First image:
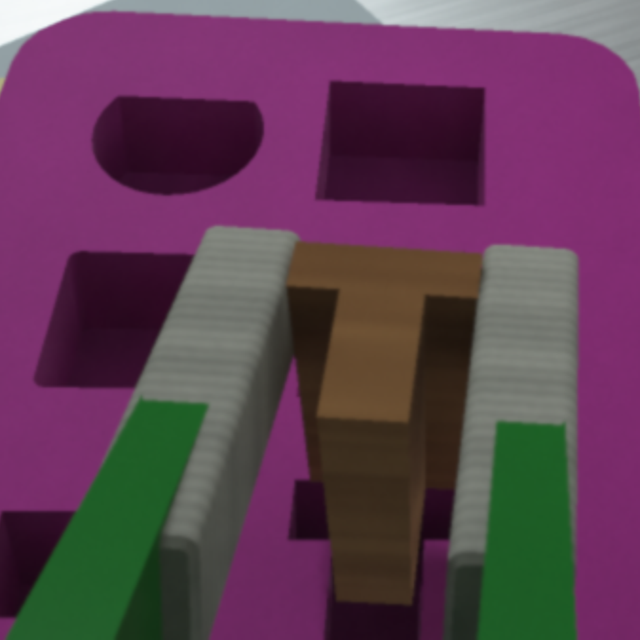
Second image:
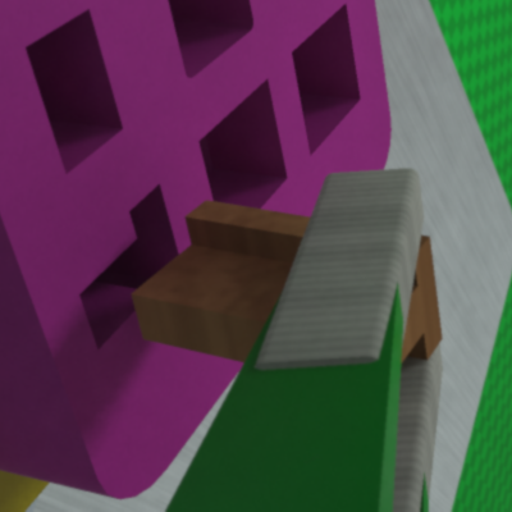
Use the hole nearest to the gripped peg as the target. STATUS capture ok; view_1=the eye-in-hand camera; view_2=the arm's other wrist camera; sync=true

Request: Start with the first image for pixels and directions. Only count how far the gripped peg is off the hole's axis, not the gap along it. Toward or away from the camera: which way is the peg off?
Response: Away from the camera
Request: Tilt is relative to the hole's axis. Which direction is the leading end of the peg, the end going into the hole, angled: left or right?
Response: right
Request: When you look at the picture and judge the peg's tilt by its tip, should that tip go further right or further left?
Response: The tip should go further left.
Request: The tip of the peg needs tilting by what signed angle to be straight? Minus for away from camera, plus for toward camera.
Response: +4.4°
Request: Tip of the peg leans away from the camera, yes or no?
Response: Yes
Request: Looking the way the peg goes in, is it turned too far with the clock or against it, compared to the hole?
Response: With it
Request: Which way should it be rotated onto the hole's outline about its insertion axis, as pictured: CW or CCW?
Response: CCW
